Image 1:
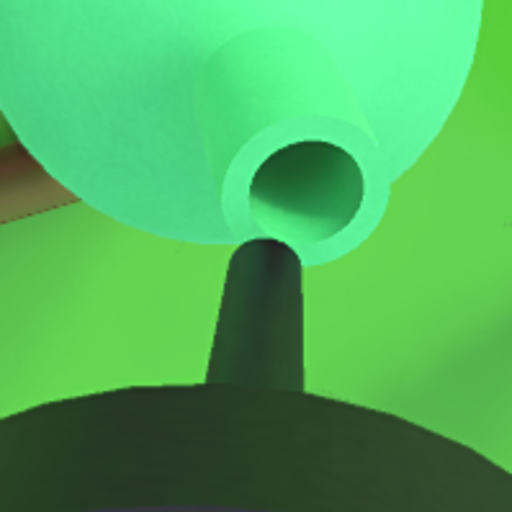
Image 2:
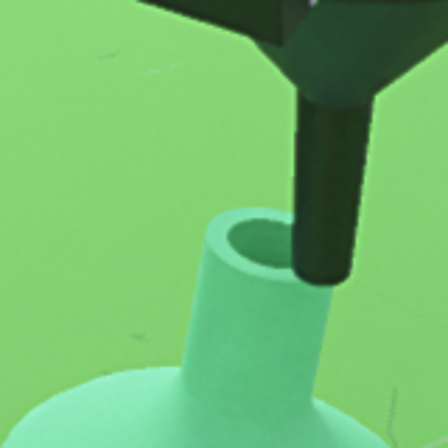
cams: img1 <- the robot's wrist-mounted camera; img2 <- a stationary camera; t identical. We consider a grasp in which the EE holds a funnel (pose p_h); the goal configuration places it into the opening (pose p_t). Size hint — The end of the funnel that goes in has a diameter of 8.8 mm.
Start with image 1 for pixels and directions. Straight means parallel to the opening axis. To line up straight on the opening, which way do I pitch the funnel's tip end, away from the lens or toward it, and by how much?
Toward the lens, 6°
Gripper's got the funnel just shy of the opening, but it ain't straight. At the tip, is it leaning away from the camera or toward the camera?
Away
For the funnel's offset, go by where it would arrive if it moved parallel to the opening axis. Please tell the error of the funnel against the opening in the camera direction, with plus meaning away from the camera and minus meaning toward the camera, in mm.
+5.4 mm
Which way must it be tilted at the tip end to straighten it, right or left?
left
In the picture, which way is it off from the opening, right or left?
left
